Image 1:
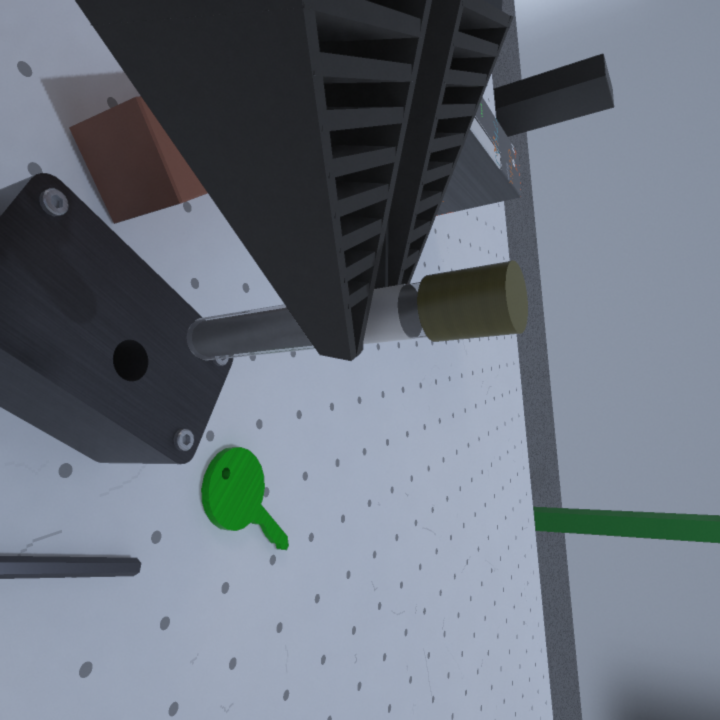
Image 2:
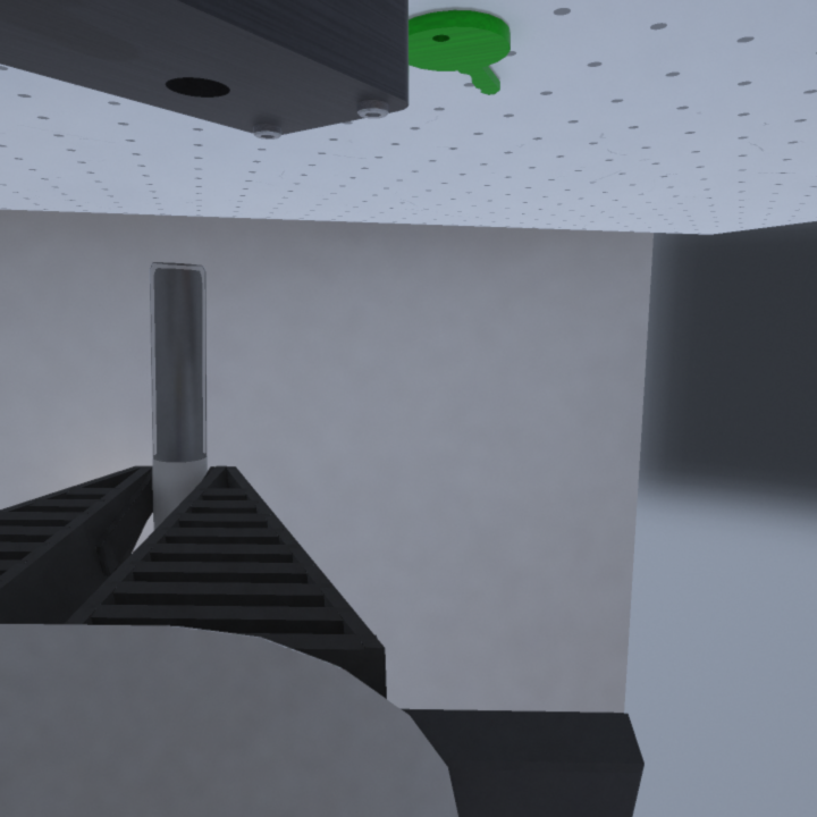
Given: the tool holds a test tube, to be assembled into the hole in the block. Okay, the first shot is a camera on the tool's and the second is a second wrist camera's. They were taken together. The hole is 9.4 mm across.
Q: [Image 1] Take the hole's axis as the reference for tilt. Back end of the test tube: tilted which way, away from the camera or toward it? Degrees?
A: Toward the camera, 3°

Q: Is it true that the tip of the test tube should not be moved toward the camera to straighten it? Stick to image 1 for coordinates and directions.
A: No

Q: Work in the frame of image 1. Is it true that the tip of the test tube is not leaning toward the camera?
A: Yes

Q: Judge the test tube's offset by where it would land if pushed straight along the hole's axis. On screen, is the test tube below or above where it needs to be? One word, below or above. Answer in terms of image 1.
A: above

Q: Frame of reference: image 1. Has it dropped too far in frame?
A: No

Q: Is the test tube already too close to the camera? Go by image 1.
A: Yes
